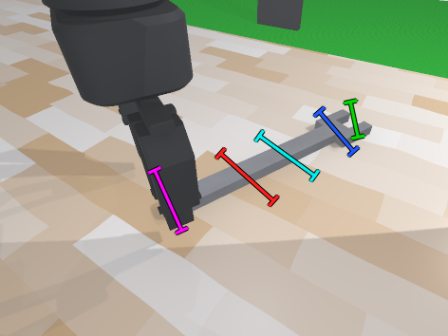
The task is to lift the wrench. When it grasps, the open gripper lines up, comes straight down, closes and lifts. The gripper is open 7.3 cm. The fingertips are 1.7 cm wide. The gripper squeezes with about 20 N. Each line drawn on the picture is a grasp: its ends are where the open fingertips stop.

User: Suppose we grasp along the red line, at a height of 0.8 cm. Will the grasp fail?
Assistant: No.
